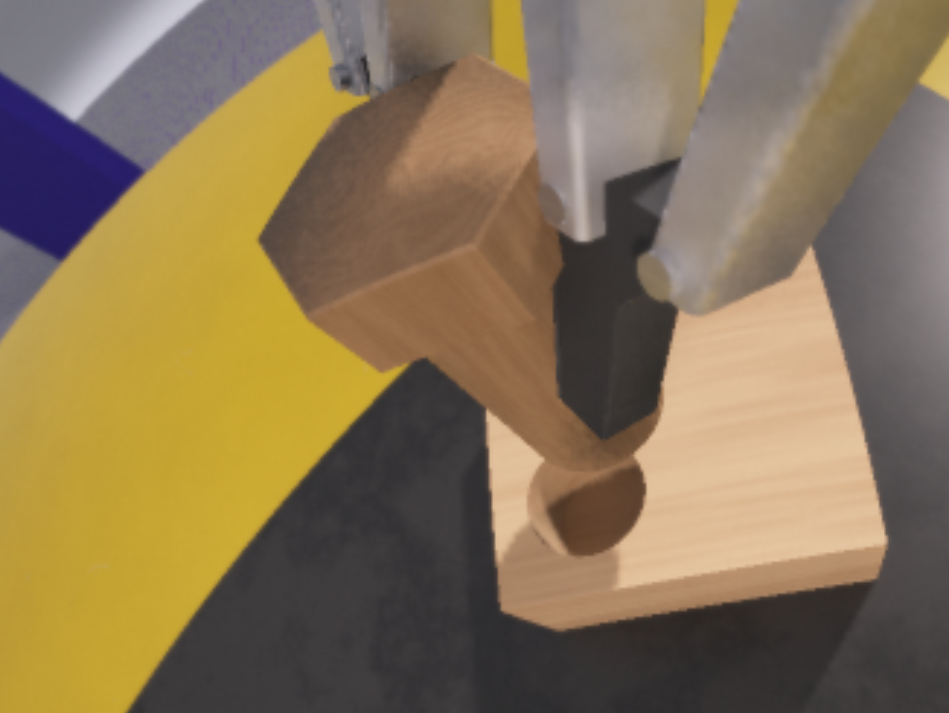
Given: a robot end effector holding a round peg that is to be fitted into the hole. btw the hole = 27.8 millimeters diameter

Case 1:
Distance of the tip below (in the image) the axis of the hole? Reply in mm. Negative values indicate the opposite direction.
-9

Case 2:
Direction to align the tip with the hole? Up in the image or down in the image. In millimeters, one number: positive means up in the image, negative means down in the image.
-9

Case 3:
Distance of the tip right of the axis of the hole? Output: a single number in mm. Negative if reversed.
10

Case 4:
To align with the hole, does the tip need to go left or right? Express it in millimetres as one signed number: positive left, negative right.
10
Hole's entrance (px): (584, 495)
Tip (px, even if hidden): (595, 408)
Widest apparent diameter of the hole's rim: 126 px
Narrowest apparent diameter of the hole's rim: 111 px
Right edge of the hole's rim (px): (645, 489)
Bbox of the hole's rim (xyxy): [526, 438, 645, 556]
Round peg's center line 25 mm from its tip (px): (545, 346)
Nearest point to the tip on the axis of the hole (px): (542, 458)
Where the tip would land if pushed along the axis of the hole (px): (630, 453)
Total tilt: 0.0°
